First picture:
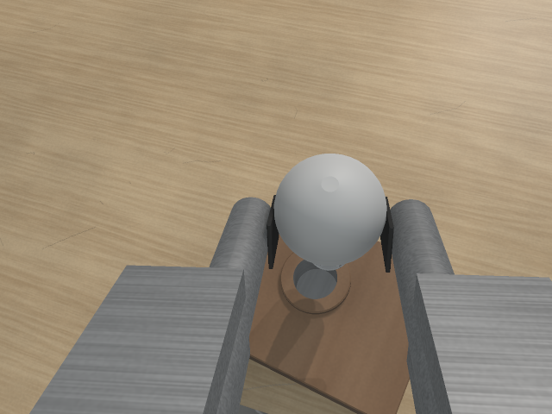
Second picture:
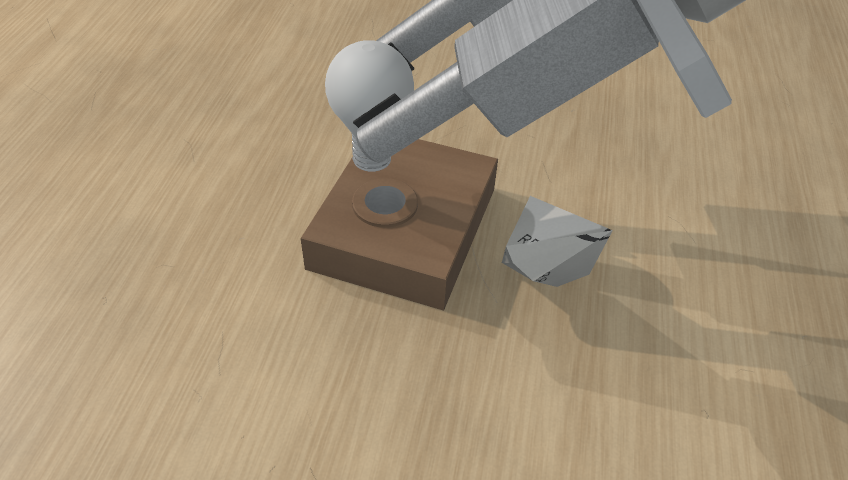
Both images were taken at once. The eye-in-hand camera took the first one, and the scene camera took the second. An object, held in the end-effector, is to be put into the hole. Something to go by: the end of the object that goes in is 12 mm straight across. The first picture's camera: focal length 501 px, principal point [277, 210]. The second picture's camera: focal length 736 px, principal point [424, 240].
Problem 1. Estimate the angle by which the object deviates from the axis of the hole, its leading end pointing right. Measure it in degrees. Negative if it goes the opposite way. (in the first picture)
-1
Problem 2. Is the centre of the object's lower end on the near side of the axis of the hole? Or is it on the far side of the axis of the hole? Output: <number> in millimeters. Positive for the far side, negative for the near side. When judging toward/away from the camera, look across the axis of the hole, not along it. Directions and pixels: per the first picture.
+3
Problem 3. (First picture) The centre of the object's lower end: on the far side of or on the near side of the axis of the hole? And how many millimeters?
far side, 3 mm
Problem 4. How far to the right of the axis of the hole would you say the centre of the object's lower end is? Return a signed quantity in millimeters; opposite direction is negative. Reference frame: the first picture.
+5
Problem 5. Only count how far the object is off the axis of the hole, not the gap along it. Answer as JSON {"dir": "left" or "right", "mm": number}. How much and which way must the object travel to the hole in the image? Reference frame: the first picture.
{"dir": "left", "mm": 5}
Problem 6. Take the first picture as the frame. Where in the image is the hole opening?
[315, 277]
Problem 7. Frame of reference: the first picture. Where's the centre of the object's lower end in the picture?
[329, 250]
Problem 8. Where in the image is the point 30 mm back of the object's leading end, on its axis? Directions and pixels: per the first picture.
[329, 203]
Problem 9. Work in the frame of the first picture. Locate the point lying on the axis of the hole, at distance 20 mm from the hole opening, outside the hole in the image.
[311, 254]
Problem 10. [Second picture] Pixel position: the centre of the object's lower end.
[372, 160]
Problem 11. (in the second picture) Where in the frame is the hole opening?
[385, 199]
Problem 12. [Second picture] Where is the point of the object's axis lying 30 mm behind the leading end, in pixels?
[369, 76]
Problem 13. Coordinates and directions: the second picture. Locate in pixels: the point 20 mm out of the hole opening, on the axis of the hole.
[384, 151]
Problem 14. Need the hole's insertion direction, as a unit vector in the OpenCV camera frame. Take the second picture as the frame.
[-0.03, 0.68, 0.74]
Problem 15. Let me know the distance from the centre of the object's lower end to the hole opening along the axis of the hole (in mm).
13 mm
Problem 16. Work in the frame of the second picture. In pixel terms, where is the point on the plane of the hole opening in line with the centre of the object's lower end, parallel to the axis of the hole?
[373, 190]
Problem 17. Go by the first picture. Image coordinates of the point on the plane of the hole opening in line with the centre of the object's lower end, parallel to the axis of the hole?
[329, 265]
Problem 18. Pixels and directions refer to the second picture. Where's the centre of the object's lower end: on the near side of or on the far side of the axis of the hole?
far side
